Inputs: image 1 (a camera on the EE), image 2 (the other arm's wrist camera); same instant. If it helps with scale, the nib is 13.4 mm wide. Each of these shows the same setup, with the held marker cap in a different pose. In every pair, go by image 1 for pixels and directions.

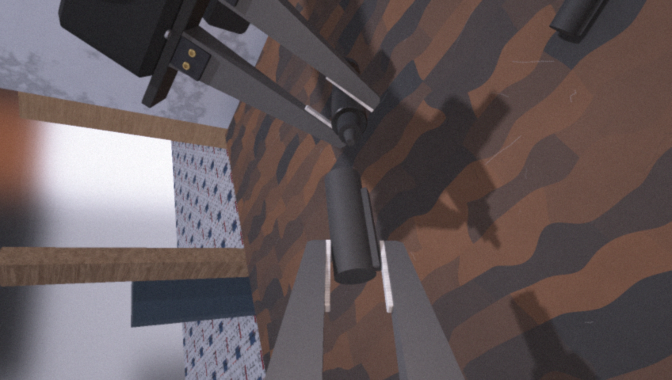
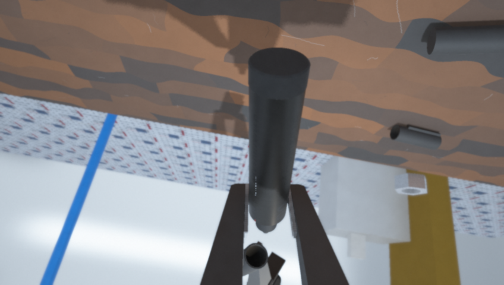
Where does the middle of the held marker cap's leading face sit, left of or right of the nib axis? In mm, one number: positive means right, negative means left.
-4.7
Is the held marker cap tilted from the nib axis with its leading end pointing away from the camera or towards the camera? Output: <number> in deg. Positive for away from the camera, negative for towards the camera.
-20
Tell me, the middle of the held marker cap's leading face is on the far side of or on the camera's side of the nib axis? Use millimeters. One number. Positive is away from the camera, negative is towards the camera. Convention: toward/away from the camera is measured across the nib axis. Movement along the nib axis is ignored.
2.6
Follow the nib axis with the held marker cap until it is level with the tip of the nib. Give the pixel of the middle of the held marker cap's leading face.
[341, 147]
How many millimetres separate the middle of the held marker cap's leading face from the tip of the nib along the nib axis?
27.8 mm

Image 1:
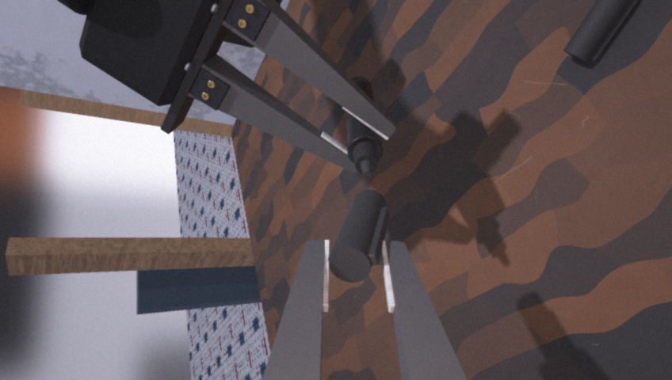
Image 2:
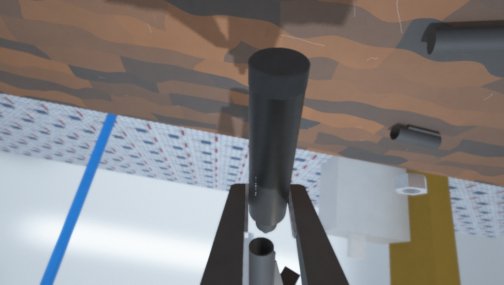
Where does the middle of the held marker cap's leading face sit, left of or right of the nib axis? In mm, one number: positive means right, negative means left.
-0.4
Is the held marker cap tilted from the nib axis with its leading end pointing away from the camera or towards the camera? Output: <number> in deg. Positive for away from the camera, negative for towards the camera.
12
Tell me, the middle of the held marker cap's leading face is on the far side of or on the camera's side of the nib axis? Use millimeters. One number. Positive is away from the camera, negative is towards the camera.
2.1
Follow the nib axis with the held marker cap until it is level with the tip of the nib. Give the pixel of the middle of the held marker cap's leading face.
[367, 177]
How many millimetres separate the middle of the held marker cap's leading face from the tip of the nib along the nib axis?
21.4 mm

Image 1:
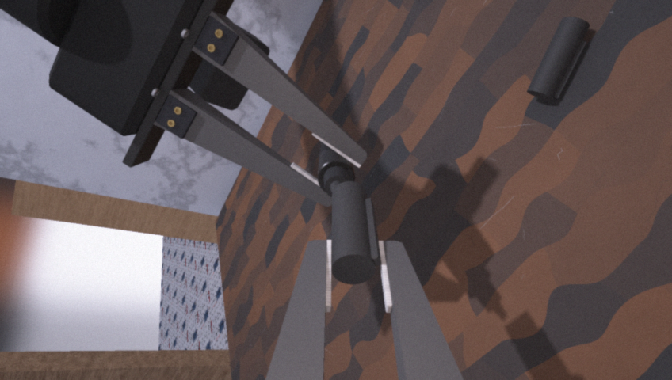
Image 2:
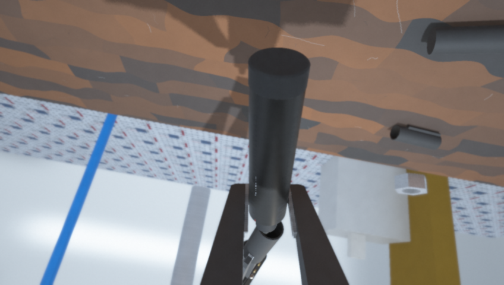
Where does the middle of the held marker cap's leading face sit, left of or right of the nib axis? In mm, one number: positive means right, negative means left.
5.6
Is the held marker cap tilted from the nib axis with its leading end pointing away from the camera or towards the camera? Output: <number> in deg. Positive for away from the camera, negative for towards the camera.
-14
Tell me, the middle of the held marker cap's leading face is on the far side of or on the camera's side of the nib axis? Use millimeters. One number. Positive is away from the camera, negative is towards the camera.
0.0
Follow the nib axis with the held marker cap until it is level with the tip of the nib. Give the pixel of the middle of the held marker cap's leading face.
[349, 192]
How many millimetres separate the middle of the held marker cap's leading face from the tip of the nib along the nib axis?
3.4 mm

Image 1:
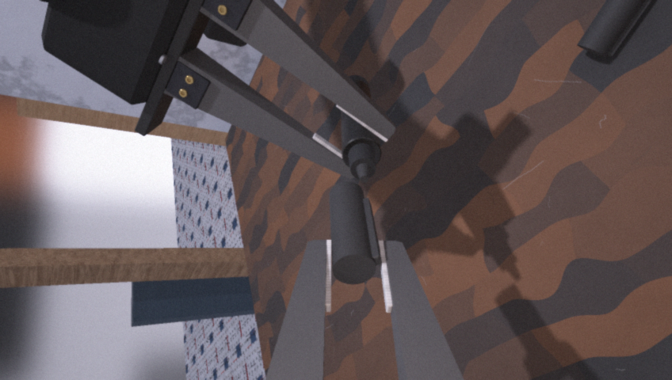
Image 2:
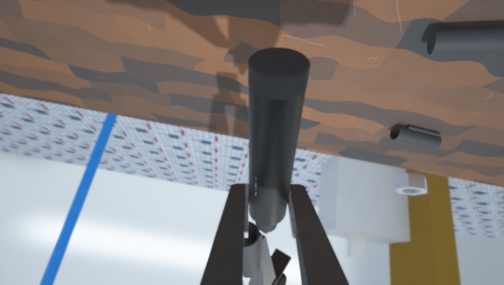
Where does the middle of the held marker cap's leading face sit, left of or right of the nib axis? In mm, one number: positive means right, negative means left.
-8.8
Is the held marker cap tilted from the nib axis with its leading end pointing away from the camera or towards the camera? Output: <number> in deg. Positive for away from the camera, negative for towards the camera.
1
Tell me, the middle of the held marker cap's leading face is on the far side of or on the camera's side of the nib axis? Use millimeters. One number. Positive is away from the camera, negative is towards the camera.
7.8
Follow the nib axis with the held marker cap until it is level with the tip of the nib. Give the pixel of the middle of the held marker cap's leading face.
[346, 194]
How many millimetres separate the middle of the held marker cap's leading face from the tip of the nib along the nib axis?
0.5 mm
